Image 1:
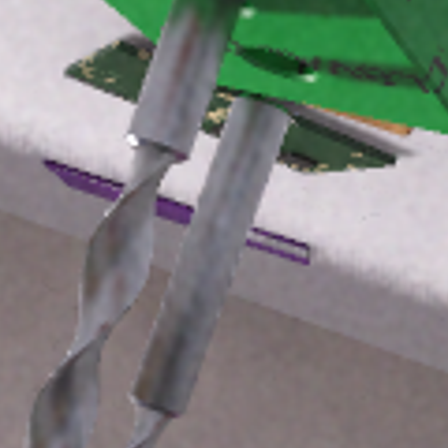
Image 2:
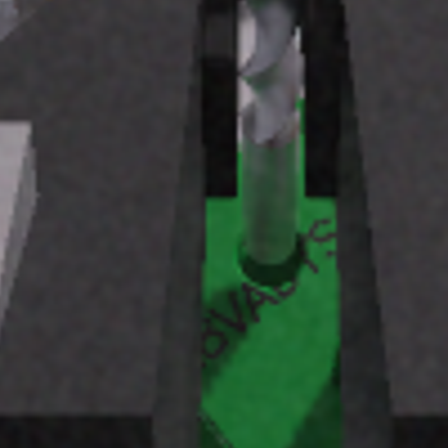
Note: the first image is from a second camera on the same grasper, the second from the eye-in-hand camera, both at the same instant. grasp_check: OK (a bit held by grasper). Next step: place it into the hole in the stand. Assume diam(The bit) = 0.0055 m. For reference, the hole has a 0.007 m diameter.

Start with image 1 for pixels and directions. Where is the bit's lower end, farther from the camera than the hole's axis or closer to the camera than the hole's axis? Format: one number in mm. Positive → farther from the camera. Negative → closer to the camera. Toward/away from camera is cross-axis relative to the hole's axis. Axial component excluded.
0
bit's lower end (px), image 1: [263, 103]
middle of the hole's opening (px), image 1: [277, 64]
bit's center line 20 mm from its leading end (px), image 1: [189, 311]
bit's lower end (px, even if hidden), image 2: [270, 241]
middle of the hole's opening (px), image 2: [270, 254]
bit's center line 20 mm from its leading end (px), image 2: [270, 162]
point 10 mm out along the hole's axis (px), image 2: [270, 218]
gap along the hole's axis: 4 mm
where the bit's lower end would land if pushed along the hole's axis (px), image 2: [270, 254]
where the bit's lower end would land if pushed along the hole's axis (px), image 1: [277, 64]
